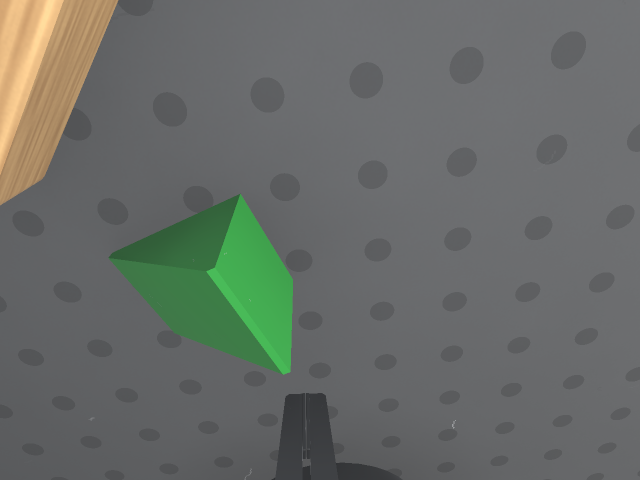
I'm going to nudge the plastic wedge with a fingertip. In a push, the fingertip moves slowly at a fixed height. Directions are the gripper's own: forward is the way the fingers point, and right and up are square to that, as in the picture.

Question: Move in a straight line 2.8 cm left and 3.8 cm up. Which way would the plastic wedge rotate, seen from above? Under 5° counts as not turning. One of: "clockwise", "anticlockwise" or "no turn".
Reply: clockwise

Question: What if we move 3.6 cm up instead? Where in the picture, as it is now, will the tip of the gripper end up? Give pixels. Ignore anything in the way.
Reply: (304, 320)

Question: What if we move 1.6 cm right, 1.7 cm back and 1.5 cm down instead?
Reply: (354, 468)
